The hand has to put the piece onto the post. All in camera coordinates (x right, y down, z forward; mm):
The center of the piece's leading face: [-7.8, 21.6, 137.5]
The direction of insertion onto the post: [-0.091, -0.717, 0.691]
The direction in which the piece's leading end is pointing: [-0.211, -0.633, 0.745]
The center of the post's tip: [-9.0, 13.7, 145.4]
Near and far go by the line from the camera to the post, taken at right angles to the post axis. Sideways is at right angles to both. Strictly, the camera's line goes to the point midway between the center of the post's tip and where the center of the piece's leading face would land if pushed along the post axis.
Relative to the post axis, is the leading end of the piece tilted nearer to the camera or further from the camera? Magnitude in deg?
Further, 6°
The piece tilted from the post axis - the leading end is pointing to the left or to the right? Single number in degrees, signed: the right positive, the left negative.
-7
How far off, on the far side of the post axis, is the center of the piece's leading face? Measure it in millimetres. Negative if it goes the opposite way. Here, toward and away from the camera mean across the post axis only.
-0.2
